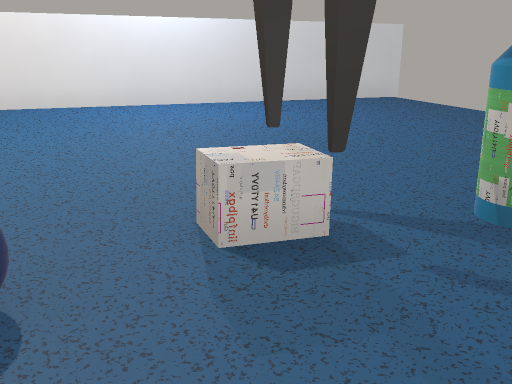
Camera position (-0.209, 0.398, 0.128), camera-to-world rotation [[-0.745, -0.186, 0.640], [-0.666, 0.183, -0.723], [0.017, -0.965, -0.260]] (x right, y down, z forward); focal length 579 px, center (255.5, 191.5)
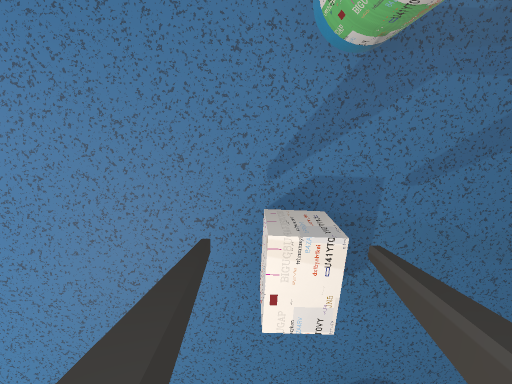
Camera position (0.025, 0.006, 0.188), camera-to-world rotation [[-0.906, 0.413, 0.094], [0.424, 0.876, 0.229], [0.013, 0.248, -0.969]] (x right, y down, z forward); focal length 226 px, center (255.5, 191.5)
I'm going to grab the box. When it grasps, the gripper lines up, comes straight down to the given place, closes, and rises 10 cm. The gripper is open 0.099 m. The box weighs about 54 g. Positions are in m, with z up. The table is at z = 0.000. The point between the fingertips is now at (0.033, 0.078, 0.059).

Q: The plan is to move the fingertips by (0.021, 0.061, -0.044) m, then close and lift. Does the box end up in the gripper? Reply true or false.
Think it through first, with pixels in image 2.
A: Open fingertips: (231, 287) and (343, 291)
Their height above the table: 0.016 m
Way in: clear.
The fingers overlap it by 0.037 m from their tips.
Width at the pads: 0.052 m
Once gripped, the pads press on it head-on.
Weight: about 54 g
Center of mass: (296, 266), 0.029 m horizontally from the middle of where it's gripped
The pads can hold that.
Answer: true

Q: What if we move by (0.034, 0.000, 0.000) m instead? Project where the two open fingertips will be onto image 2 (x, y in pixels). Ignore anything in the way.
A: (162, 265) and (318, 271)

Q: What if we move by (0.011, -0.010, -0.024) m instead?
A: (196, 223) and (333, 229)

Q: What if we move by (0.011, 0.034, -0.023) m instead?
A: (224, 273) and (353, 277)
